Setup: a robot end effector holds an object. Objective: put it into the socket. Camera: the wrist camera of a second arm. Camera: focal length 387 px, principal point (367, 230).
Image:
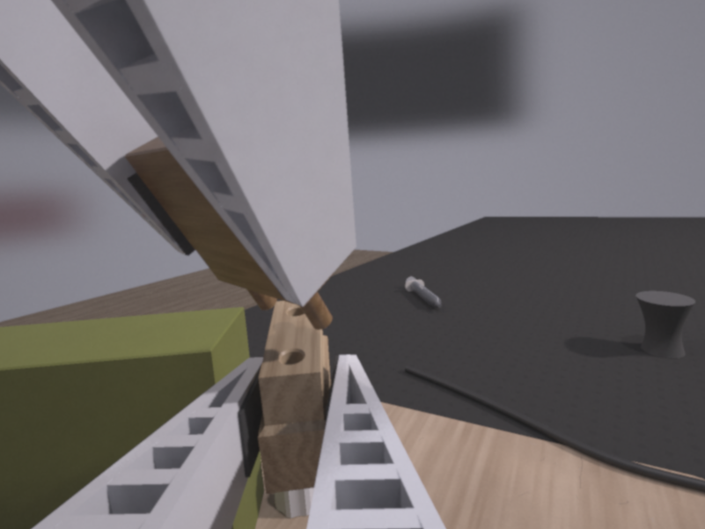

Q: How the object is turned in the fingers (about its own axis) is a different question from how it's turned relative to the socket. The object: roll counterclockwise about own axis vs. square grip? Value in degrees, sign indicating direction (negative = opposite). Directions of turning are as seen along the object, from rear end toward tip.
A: +1
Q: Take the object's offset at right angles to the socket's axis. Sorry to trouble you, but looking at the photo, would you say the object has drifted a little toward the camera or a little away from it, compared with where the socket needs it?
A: toward
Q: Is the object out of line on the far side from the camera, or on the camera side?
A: On the camera side, 1.8 mm.
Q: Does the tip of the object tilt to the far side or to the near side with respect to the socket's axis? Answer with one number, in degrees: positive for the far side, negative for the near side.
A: +9
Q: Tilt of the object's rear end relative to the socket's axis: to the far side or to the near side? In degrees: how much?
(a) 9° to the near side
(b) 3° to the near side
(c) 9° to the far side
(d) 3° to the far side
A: a
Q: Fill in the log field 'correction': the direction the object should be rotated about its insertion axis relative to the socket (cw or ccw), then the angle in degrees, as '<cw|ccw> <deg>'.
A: cw 44
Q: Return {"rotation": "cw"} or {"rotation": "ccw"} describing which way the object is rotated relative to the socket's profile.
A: {"rotation": "ccw"}
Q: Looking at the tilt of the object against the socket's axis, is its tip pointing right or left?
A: right
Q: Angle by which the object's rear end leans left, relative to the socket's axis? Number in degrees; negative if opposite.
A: +22
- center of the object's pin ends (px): (294, 313)
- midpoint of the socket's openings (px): (294, 331)
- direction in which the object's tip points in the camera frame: [0.36, 0.79, 0.50]
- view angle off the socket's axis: 59°
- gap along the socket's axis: 6.3 mm
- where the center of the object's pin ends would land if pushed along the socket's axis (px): (296, 334)
